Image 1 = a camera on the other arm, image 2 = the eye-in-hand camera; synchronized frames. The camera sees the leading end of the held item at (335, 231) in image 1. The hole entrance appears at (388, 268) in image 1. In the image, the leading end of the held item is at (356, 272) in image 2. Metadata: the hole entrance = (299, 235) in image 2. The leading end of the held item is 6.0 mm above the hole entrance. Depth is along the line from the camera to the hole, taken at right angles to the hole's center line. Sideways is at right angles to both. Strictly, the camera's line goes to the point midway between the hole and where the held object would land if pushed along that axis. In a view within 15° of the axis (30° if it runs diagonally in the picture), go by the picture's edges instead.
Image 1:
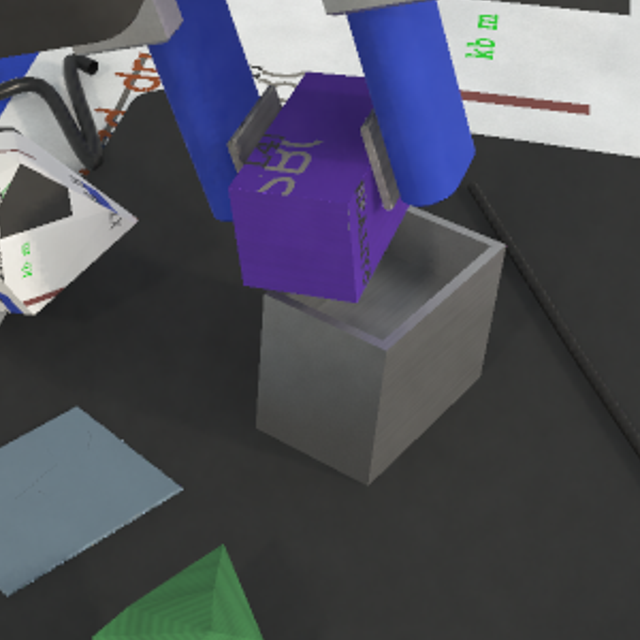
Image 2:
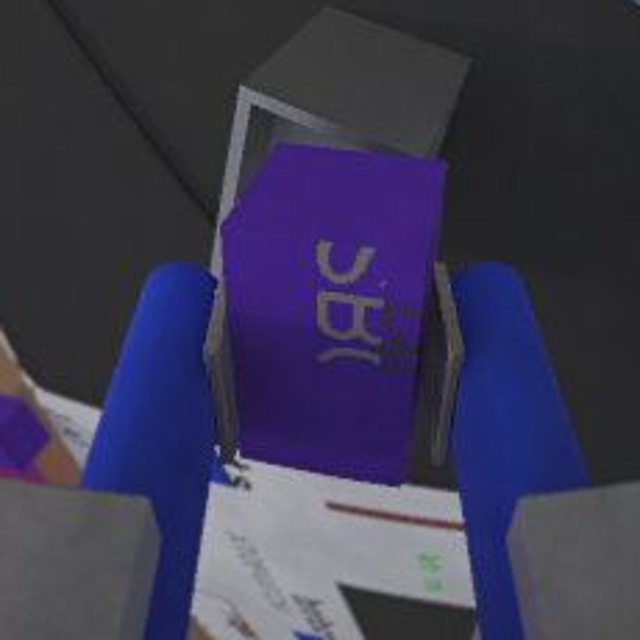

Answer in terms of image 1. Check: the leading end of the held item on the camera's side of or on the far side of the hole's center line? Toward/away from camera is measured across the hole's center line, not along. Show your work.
Image 1: leading end at (335, 231), hole at (388, 268)
Image 2: leading end at (356, 272), hole at (299, 235)
Let g be the gap along the axis, d the offset away from image 1's camera, and s the offset to the right in image 1
s ≈ -12.1 mm
In image 1 it looks 6.6 mm out along the axis: 0.82 g + 0.57 d + 0.01 s = 6.6
In image 2 it looks 11.0 mm across the axis (right is positive): 0.69 d - 0.72 s = 11.0
Solving: g = 5.9 mm, d = 3.3 mm
So: far side
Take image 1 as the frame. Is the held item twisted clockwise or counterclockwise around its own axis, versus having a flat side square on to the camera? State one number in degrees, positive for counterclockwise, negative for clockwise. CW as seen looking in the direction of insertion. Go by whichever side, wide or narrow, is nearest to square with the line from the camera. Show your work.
Across its leading end, its midline runs from (281, 224) to (391, 239)
Square to the camera, that would run from (277, 238) to (394, 224)
So it's rolled about 24° clockwise
So: -24
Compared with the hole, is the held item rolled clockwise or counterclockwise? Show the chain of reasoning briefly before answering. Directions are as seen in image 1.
Across its leading end, its midline runs from (281, 224) to (391, 239)
Matched to the hole, that would run from (288, 216) to (385, 247)
So it's rolled about 14° counterclockwise
So: counterclockwise
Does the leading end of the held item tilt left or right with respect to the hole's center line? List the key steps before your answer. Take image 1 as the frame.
Leading end at (335, 231)
20 mm back along its center line: (327, 153)
If it were straight, that would be at (343, 149)
The difference has a component of 15.4 px left
At about 4.85 px/mm, that's 15.4 / 4.85 = 3.2 mm
Its back end leans asin(3.2 / 20) = 9° that way, so its leading end points right
So: right
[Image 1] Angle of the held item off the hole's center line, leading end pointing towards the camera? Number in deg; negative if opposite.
-4
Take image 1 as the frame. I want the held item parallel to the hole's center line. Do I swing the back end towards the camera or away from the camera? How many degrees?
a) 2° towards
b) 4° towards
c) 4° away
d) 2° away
c
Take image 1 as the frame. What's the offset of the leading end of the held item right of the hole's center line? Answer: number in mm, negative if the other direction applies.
-12.1
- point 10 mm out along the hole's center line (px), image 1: (393, 229)
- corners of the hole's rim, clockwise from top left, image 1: (280, 292), (392, 204), (491, 245), (382, 340)
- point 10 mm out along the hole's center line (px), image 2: (275, 271)
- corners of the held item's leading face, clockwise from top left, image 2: (278, 141), (446, 160), (422, 381), (283, 358)
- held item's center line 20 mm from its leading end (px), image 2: (327, 352)
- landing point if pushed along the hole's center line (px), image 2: (368, 250)
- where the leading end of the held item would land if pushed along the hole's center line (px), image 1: (333, 255)
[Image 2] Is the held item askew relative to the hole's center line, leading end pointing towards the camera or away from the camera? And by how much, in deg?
away, 9°
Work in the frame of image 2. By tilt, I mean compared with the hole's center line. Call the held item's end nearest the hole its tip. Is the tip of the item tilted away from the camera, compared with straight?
Yes
